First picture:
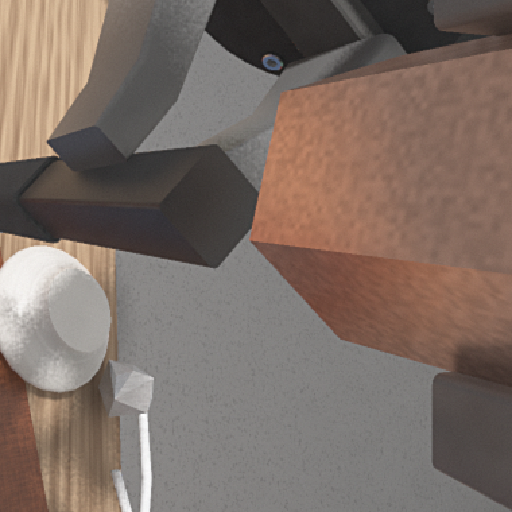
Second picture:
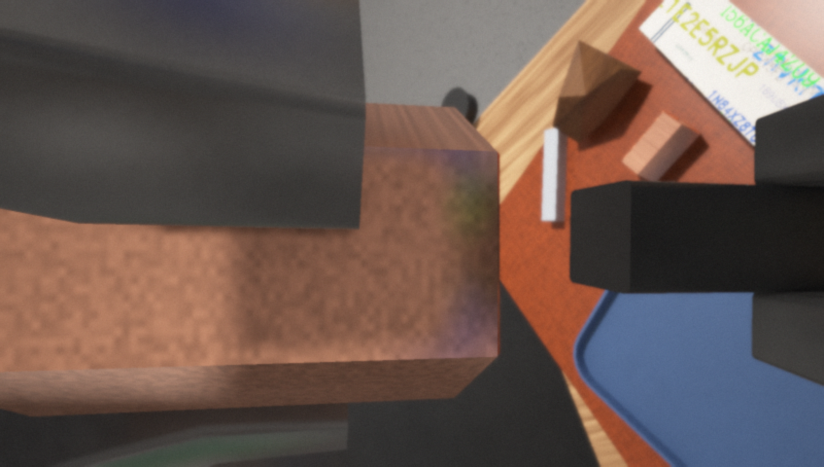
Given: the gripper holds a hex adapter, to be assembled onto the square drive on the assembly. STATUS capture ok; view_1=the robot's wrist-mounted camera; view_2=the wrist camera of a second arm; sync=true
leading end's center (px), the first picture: [367, 196]
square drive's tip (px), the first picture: [214, 206]
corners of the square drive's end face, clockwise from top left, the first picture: [215, 141], [270, 206], [214, 271], [156, 206]
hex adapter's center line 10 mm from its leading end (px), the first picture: [468, 198]
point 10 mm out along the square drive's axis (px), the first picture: [271, 208]
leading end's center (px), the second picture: [457, 251]
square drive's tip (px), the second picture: [596, 236]
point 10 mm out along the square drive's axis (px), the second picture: [520, 235]
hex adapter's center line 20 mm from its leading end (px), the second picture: [265, 250]
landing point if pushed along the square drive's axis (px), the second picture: [616, 252]
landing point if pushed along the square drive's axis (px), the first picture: [240, 194]
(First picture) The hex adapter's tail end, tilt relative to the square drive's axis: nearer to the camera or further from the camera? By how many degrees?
0°
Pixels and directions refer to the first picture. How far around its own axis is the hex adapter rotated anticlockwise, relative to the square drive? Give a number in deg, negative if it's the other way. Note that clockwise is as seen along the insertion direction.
-28
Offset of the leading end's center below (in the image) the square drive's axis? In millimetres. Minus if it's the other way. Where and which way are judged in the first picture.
-1.7
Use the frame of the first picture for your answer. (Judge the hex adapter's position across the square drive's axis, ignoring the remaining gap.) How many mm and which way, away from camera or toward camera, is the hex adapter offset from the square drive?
4.1 mm away from the camera.
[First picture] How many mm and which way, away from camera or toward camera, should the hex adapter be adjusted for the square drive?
4.1 mm toward the camera.
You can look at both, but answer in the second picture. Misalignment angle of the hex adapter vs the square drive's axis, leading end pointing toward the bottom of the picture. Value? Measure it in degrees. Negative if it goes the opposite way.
0
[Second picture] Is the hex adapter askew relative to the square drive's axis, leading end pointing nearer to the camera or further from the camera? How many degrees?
1° nearer
